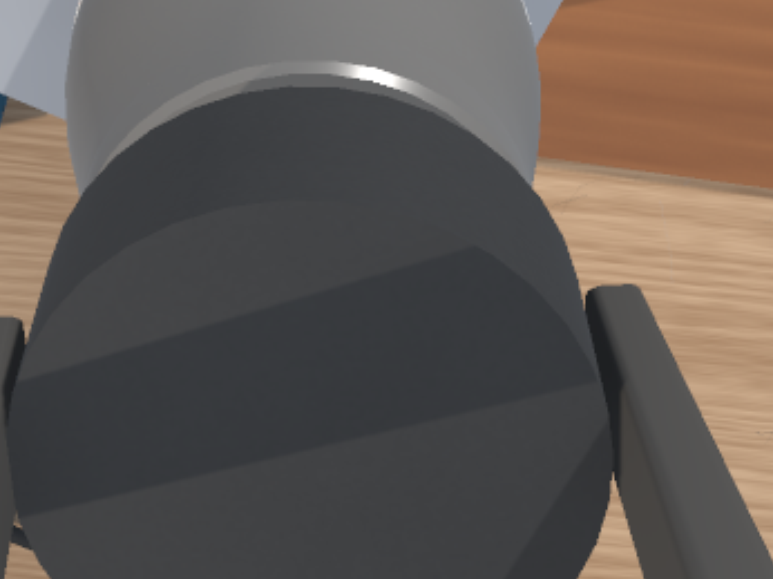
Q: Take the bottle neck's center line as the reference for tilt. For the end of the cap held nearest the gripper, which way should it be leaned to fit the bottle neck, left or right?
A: right
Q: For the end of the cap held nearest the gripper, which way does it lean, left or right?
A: left
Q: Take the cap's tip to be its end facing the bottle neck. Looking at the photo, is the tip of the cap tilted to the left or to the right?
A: To the right.
